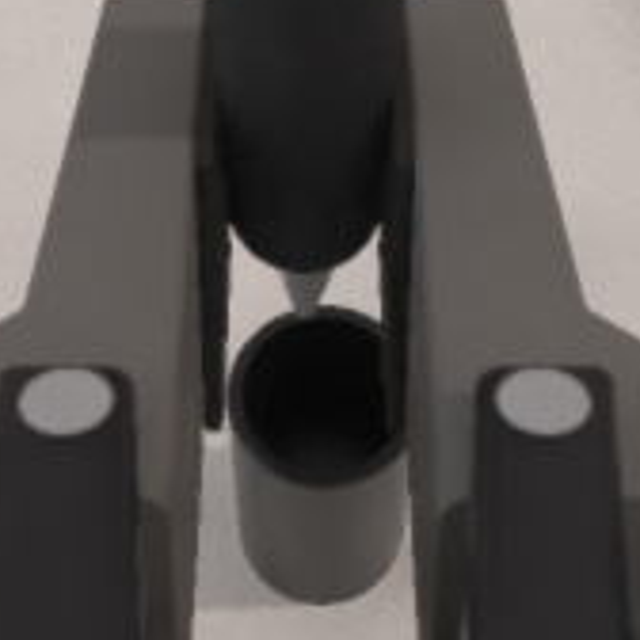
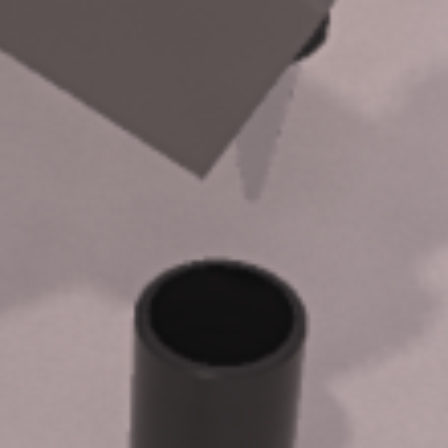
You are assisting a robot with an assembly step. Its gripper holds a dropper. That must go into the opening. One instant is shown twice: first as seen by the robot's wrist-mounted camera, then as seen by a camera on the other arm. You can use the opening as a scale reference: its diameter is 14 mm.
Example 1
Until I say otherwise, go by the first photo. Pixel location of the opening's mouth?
(324, 393)

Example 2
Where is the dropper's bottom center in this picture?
(304, 309)

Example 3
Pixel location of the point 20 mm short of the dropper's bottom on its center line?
(304, 196)

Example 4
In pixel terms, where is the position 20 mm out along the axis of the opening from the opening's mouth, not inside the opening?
(326, 298)

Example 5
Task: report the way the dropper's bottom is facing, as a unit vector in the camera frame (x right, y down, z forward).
[0.00, 0.48, 0.88]

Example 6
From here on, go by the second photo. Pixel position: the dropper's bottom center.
(252, 195)

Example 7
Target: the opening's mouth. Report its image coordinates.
(221, 315)

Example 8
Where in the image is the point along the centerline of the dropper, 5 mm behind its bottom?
(255, 152)

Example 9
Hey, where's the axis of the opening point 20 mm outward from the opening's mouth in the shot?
(232, 149)

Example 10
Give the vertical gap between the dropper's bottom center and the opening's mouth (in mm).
14.0

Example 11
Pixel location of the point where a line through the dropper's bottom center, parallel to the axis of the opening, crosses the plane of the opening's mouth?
(243, 309)

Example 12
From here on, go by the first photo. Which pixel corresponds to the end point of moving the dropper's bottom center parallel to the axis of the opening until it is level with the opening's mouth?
(305, 375)

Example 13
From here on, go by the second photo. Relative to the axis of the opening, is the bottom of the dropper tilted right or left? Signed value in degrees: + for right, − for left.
0

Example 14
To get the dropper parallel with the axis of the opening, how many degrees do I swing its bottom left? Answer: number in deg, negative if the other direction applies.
0

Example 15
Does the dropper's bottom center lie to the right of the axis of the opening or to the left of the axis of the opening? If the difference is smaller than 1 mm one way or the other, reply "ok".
right

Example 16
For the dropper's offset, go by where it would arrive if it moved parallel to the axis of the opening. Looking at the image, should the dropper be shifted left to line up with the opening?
Yes

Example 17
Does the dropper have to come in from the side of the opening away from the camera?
Yes

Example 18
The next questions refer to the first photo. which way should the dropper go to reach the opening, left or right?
right

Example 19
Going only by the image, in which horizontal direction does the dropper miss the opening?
Leftward
